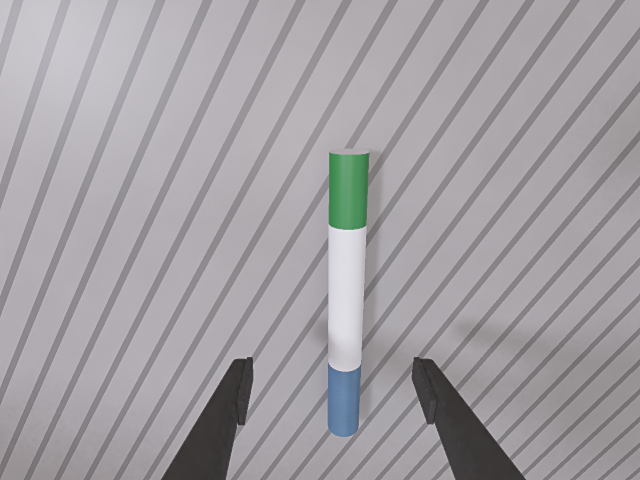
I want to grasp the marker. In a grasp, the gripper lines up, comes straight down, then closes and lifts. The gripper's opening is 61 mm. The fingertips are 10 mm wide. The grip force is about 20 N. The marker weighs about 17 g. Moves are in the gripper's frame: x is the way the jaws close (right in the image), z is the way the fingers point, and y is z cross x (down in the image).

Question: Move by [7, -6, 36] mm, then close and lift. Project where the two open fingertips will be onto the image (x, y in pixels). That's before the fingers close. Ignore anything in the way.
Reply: [278, 305] and [409, 305]

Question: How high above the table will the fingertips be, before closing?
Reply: 6 mm

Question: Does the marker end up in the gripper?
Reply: Yes

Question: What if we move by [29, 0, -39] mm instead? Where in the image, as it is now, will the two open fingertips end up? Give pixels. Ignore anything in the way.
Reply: [334, 453] and [539, 452]

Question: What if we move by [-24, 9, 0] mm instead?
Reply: [193, 386] and [350, 386]

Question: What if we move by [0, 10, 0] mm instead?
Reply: [254, 387] and [409, 387]
